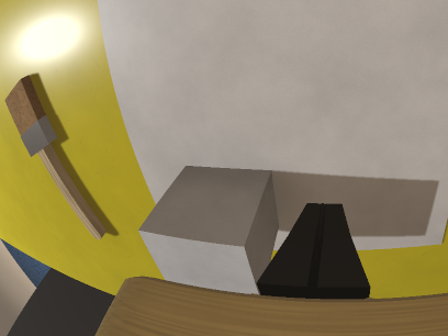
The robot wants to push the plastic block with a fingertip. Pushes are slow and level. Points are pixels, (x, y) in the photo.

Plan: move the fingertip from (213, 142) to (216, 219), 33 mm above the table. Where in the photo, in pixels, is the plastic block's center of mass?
(217, 229)

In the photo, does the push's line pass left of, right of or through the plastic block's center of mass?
Through it

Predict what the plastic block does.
It slides along with almost no turn.
